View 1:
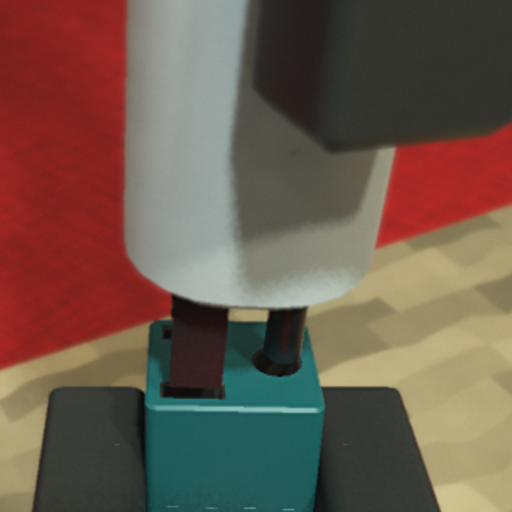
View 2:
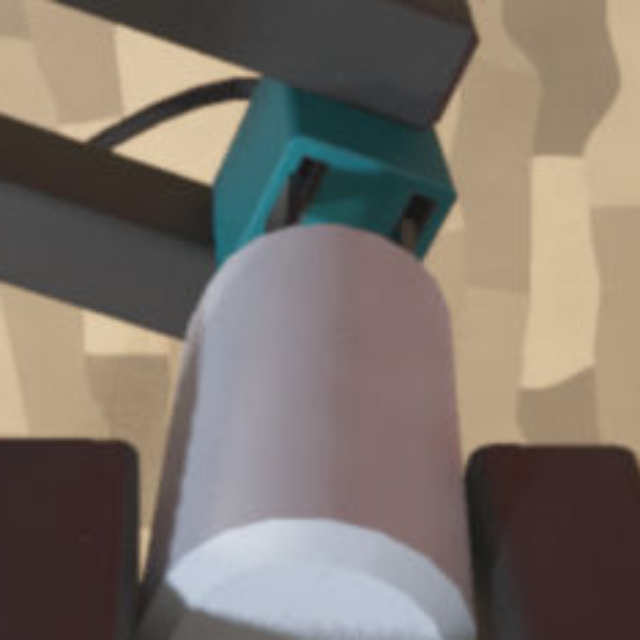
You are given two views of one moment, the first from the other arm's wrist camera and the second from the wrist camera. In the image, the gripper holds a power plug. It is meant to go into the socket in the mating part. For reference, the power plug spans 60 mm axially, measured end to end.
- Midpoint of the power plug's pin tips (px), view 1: (235, 352)
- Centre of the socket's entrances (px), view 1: (231, 360)
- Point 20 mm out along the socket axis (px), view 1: (238, 224)
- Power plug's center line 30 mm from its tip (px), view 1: (257, 142)
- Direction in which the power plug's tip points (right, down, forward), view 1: [-0.03, 0.83, 0.56]
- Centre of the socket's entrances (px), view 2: (336, 246)
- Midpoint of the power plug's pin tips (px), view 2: (319, 256)
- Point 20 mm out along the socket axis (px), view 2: (356, 355)
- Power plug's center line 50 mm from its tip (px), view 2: (302, 586)
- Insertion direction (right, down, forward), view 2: [-0.01, -0.50, 0.86]
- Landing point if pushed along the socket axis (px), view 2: (317, 242)
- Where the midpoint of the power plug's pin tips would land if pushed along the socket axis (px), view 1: (234, 370)

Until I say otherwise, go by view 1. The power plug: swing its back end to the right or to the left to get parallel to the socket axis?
Left

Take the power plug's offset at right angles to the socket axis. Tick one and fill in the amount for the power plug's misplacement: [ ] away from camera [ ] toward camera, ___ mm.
Toward camera, 2.1 mm

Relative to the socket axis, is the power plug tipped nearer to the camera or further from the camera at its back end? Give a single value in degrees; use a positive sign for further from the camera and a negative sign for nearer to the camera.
-6

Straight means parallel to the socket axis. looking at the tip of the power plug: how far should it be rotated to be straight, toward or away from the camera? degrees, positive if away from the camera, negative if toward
-6°
